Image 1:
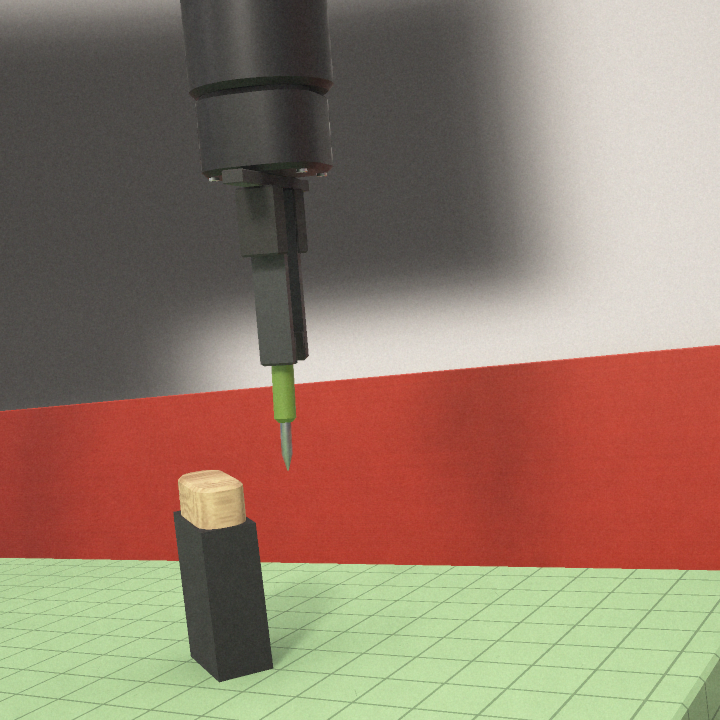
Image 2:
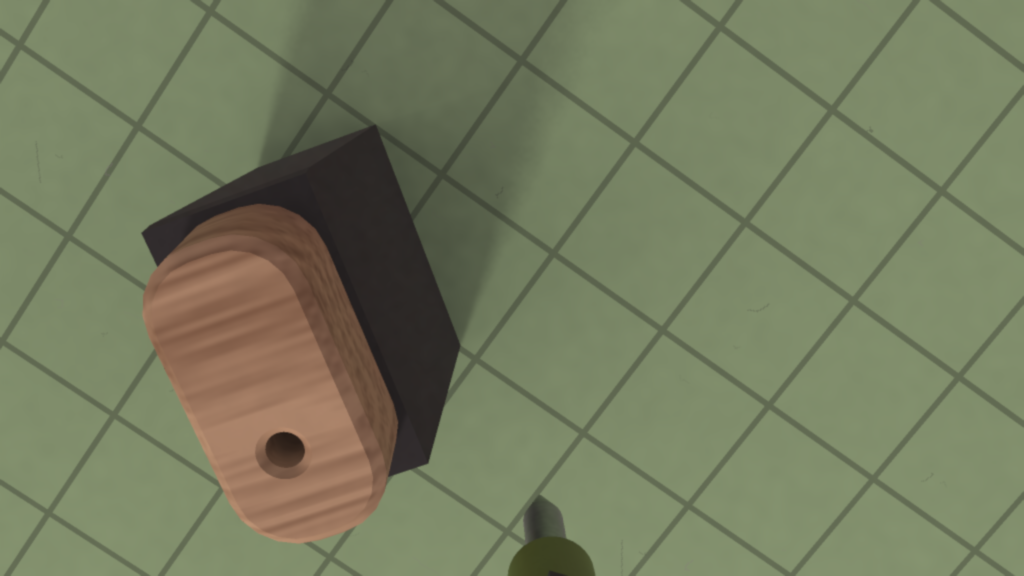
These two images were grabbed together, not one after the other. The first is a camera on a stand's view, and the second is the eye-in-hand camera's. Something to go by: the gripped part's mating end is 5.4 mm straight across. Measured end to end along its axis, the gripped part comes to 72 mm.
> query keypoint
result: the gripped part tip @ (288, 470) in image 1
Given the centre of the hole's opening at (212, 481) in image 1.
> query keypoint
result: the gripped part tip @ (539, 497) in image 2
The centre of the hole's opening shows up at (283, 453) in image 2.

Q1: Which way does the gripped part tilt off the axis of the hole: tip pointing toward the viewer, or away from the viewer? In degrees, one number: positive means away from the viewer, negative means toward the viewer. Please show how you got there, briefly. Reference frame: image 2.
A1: If it were straight, the gripped part would be seen about 28° from end-on
It's seen about 23° from end-on
Its rear end leans 28 - 23 = 5° toward the viewer, so its tip points away from the viewer
So: 5

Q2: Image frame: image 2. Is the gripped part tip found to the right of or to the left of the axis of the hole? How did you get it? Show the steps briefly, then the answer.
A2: Tip at (539, 497), hole at (283, 453)
Gap along the axis ≈ 3.2 mm
Pushed straight in, it lands at (539, 487)
Its miss has a component of 257.6 px to the right
Scale that way ≈ 6.92 px/mm
Offset = 257.6 / 6.92 = 37.2 mm
So: right

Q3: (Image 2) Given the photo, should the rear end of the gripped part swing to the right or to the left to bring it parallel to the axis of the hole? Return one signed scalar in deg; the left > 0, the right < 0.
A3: 1

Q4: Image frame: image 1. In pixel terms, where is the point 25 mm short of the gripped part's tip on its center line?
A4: (285, 418)

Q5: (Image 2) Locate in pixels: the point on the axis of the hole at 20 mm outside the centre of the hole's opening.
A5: (255, 521)

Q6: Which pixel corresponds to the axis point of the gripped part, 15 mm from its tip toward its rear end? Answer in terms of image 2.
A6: (546, 541)

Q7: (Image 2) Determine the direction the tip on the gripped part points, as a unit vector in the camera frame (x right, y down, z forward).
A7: [-0.03, -0.22, 0.98]

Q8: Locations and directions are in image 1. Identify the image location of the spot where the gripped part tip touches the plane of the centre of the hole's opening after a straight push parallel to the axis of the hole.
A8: (288, 476)

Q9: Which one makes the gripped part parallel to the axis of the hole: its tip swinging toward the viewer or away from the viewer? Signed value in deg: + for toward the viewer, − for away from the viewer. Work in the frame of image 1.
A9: -5

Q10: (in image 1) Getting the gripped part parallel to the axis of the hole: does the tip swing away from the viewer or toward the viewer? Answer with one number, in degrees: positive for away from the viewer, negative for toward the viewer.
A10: 5
